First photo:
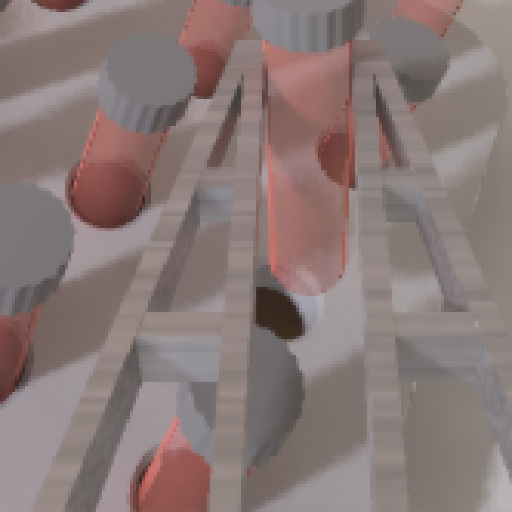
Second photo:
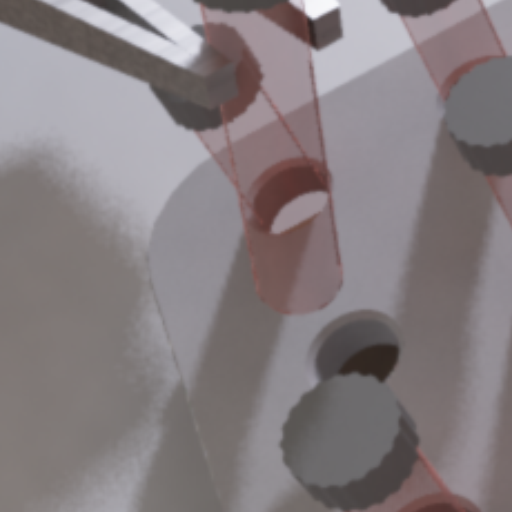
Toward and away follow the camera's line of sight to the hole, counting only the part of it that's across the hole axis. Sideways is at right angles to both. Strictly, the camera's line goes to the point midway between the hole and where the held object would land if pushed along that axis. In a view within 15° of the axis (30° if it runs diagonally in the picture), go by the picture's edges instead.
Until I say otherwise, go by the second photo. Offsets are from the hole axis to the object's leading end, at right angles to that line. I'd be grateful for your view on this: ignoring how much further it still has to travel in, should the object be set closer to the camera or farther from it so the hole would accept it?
closer
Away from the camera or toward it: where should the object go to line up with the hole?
Toward it
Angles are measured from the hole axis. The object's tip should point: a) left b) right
b
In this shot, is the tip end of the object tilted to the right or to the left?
It's tilted to the left.
